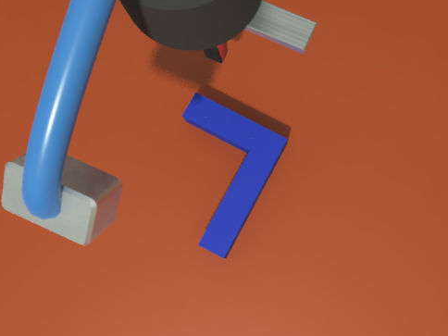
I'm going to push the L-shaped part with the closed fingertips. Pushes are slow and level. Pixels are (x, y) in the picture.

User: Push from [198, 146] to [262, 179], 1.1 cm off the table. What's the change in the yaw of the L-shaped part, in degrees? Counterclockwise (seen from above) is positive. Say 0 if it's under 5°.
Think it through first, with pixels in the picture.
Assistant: In the picture, it goes mostly right.
The center of mass is at [236, 167].
The push's line passes through the center of mass.
Pushing right, through the center of mass, slides it with almost no turn.
Answer: 0
